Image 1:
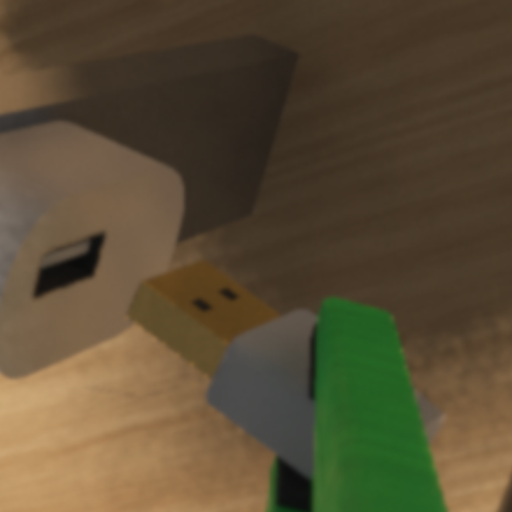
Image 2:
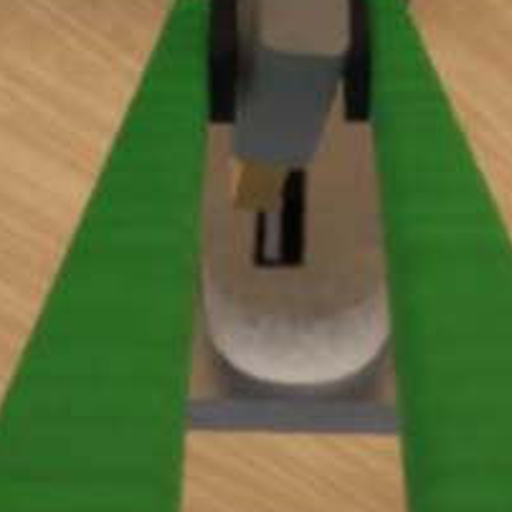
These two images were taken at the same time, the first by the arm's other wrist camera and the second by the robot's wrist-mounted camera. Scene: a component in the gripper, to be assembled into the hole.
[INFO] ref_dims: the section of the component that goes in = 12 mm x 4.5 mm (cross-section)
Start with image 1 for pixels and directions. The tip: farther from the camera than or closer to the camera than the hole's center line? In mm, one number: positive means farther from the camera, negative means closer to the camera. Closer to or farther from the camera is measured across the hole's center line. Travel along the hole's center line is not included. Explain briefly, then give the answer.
Image 1: tip at [164, 286], hole at [69, 264]
Image 2: tip at [253, 160], hole at [280, 216]
Let g be the gap along the axis, d the offset away from image 1's camera, and s the offset downward in image 1
s ≈ -2.2 mm
In image 1 it looks 9.7 mm out along the axis: 0.9 g + 0.43 d = 9.7
In image 2 it looks 5.8 mm out along the axis: 0.55 g + 0.76 d - 0.36 s = 5.8
Solving: g = 11.7 mm, d = -1.8 mm
Final answer: -1.8
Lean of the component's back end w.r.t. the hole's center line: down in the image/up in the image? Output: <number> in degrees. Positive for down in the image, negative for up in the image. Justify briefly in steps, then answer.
Tip at [164, 286]
10 mm back along its center line: [239, 341]
If it were straight, that would be at [248, 325]
The difference has a component of 17.9 px down in the image
At about 9.84 px/mm, that's 17.9 / 9.84 = 1.8 mm
Its back end leans asin(1.8 / 10) = 10° that way, so its tip points up in the image
Final answer: 10
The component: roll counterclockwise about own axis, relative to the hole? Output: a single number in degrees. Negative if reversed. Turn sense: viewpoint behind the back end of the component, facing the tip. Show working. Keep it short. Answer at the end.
Across its tip, its midline runs from [156, 304] to [172, 268]
Matched to the hole, that would run from [156, 304] to [173, 268]
So it's rolled about 2° counterclockwise
Final answer: 2
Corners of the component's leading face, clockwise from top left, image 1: [140, 279], [203, 257], [187, 292], [124, 316]
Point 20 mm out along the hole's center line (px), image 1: [231, 341]
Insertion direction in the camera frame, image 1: [-0.87, -0.43, 0.23]
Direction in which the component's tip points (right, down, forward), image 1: [-0.78, -0.59, 0.20]
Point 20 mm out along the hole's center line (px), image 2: [279, 105]
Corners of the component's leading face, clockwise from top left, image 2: [232, 108], [275, 112], [274, 213], [230, 209]
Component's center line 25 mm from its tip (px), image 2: [293, 21]
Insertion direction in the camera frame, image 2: [-0.01, 0.57, 0.82]
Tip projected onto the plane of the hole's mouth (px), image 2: [255, 221]
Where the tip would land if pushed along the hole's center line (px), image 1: [71, 242]
